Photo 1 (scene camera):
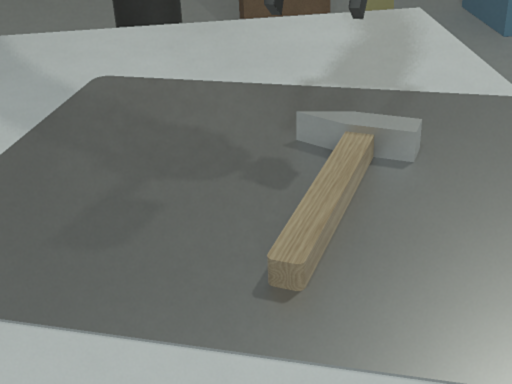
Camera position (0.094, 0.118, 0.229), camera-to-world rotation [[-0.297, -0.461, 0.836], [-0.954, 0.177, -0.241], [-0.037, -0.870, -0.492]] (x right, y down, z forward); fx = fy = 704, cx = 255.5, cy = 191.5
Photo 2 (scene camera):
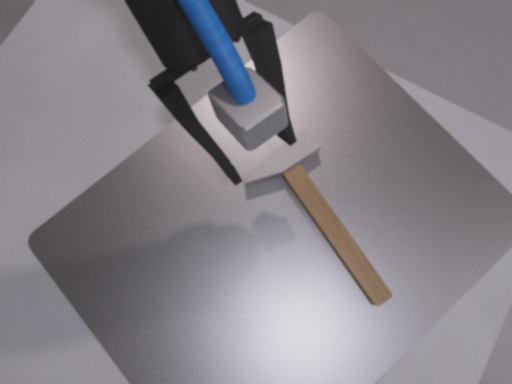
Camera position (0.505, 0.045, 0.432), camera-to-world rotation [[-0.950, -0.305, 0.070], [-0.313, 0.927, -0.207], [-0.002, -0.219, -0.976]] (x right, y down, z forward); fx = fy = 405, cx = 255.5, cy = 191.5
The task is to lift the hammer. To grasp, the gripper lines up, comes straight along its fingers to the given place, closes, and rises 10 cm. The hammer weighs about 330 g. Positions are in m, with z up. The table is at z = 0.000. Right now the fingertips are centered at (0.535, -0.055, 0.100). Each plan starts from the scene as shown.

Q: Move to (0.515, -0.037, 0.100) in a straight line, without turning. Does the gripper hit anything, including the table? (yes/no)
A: no

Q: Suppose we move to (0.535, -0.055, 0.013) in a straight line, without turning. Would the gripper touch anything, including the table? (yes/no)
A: yes

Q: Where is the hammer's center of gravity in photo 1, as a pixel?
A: (363, 140)

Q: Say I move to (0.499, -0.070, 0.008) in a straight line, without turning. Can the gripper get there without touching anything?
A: No

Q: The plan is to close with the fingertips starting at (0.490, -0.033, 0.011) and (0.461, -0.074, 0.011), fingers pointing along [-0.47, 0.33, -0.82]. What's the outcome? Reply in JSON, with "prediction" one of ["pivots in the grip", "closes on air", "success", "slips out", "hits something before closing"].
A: {"prediction": "success"}

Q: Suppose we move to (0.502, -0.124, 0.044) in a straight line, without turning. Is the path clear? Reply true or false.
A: true

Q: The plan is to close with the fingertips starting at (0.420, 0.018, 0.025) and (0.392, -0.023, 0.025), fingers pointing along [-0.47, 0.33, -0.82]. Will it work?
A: No.

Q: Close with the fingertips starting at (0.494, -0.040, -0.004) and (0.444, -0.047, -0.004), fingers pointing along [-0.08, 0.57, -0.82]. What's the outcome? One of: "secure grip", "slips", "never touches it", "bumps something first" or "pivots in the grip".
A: bumps something first

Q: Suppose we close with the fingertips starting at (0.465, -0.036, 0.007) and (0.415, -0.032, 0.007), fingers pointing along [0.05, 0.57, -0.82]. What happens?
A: A finger hits the hammer on the way in.

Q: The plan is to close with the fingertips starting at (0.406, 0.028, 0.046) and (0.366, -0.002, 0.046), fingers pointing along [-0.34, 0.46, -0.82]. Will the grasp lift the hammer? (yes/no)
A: no

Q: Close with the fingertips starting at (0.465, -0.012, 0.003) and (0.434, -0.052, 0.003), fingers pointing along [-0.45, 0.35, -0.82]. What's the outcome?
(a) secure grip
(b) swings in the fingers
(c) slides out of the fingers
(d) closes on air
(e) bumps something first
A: e

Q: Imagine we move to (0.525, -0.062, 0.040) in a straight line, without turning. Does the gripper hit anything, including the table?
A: No.
